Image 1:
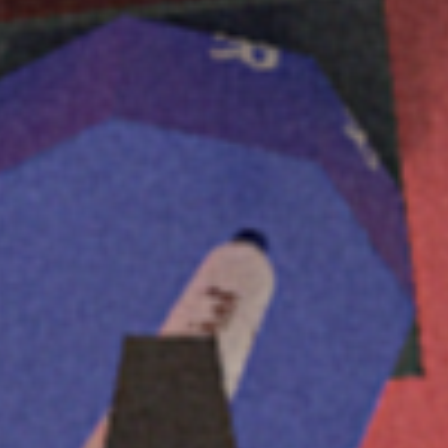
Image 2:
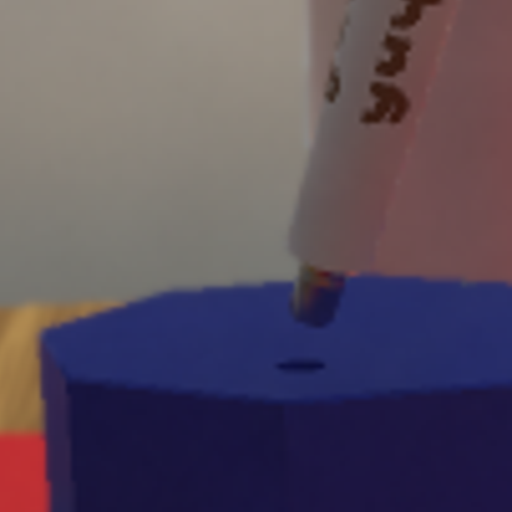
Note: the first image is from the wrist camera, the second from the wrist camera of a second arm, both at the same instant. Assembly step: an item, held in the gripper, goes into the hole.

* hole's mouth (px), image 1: [249, 245]
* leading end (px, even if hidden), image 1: [247, 259]
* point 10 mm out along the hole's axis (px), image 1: [249, 301]
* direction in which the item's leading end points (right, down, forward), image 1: [0.21, -0.23, 0.95]
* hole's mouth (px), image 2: [301, 366]
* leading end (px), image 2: [309, 319]
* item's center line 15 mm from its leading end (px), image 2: [356, 159]
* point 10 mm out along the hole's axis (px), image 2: [297, 254]
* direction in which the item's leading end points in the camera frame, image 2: [-0.20, 0.88, 0.42]
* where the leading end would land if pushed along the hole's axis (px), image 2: [310, 368]
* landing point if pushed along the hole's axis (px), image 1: [247, 234]
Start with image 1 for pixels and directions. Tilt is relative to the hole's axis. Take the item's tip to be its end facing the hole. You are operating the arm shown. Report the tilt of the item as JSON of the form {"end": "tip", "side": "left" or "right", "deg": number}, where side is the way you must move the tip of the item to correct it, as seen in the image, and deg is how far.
{"end": "tip", "side": "left", "deg": 10}
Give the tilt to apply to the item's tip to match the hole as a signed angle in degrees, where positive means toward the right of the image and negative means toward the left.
-10°
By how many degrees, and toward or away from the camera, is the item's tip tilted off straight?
17 degrees, away from the camera.
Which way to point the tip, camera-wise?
Toward the camera.
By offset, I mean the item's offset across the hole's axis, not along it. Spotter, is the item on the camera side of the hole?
Yes
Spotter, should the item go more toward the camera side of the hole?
No
